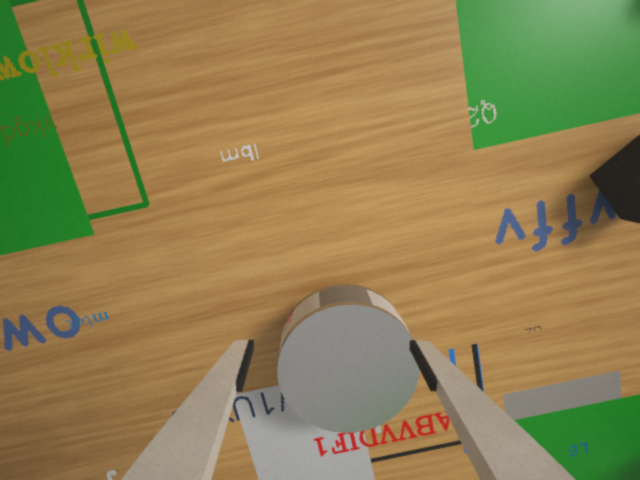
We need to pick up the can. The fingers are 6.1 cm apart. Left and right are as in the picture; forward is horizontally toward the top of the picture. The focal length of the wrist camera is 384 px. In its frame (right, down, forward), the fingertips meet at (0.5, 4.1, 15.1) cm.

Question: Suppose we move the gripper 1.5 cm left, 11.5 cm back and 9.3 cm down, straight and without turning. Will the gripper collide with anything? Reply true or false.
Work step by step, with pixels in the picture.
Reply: Path of the gripper's tip: (332, 344) to (301, 429)
Height above the table: 10.1 cm to 0.8 cm
After 10.7 cm, a finger hits the can at (357, 411).
Answer: true
